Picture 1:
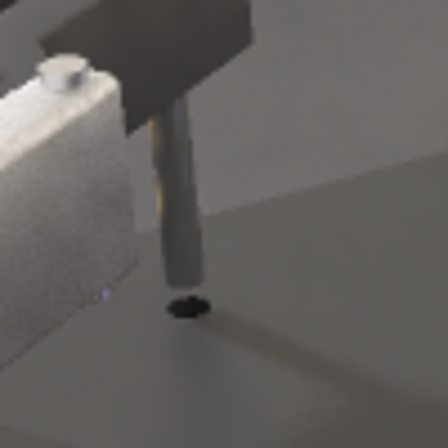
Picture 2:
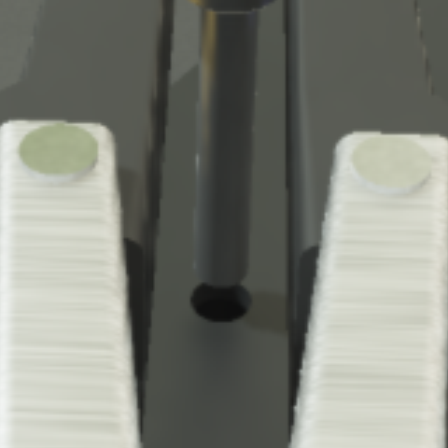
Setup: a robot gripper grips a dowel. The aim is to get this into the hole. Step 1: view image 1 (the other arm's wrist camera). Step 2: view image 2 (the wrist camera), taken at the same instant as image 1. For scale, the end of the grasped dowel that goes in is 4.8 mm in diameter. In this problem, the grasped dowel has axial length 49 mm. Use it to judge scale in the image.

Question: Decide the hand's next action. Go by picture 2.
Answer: It's lined up and straight, so push it straight in.
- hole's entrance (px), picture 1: (188, 307)
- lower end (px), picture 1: (185, 279)
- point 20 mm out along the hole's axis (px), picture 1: (172, 154)
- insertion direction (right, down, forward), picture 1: [0.09, 0.91, 0.40]
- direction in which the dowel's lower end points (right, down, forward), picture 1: [0.09, 0.91, 0.40]
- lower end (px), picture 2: (221, 267)
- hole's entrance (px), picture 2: (221, 300)
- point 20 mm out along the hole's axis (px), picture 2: (227, 117)
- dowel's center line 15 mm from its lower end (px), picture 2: (225, 129)
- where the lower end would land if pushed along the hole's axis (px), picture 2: (220, 300)
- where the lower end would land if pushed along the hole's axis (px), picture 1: (188, 307)
